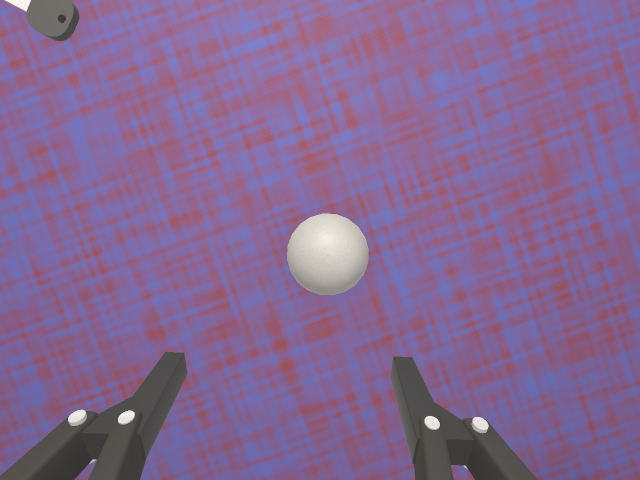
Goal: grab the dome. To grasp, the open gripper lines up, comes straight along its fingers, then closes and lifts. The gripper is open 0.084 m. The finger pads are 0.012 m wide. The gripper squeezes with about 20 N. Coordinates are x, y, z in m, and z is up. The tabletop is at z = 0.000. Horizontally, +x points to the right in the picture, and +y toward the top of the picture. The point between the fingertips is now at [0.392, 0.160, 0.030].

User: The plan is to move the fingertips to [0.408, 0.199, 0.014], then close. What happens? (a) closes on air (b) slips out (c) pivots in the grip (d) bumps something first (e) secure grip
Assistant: b
